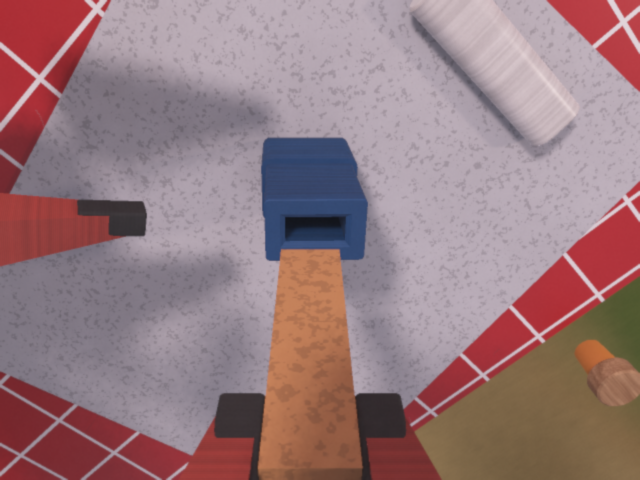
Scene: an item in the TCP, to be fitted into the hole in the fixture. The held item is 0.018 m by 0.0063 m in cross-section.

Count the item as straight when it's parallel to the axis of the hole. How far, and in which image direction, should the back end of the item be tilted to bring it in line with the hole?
3.5° to the right
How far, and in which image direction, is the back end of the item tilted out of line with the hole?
3.5° to the left
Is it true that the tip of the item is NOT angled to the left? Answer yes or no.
yes
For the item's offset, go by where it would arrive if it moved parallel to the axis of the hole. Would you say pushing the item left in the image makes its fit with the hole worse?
Yes
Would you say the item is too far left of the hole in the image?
Yes
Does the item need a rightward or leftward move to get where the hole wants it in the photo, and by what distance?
Rightward, 3.0 mm
